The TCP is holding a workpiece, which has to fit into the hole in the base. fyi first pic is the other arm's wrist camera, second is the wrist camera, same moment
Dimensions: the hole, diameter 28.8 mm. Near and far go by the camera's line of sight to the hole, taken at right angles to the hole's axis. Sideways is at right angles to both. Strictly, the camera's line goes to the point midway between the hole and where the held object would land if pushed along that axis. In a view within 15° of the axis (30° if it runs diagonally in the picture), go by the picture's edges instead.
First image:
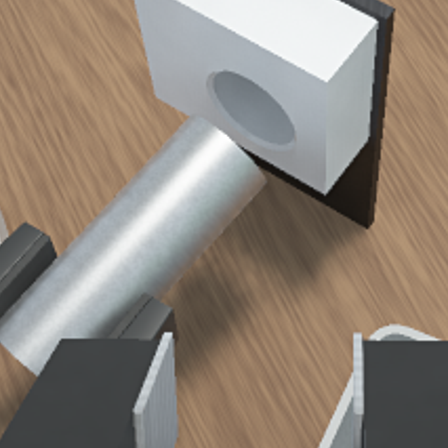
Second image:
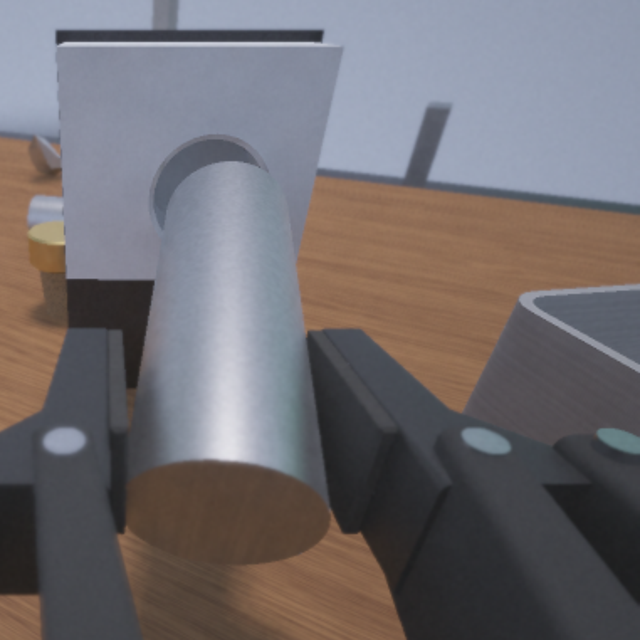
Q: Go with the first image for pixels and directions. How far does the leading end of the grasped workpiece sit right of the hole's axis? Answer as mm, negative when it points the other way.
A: 2

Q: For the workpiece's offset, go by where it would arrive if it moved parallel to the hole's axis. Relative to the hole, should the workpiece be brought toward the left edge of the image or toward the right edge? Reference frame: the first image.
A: It should be brought toward the left edge.

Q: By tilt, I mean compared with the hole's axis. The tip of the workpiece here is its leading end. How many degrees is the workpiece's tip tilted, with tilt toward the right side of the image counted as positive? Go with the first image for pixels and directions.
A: 2°

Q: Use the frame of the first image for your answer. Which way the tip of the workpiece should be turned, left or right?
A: It should be turned to the left.

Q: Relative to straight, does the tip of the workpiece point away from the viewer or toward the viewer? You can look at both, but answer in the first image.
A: toward

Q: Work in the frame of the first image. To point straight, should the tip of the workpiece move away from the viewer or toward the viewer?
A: away
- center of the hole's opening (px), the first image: x=250, y=111
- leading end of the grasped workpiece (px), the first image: x=228, y=149
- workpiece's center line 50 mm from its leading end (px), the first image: x=106, y=282
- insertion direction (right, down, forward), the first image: [0.54, -0.73, 0.42]
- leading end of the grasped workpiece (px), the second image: x=225, y=220
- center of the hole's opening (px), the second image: x=209, y=200
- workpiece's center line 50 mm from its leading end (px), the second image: x=222, y=368
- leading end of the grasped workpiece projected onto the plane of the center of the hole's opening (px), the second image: x=216, y=203
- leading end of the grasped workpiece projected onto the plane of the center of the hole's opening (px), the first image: x=256, y=116
